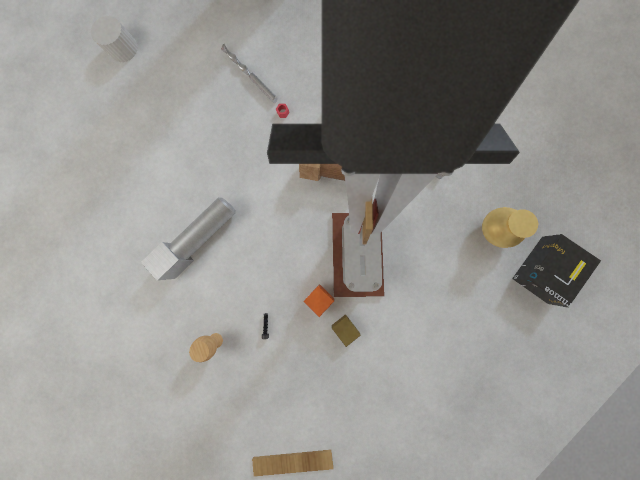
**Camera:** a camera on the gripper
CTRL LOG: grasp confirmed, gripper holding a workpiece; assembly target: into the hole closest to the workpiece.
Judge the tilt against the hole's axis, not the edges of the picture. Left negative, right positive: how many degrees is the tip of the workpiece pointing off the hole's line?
7°
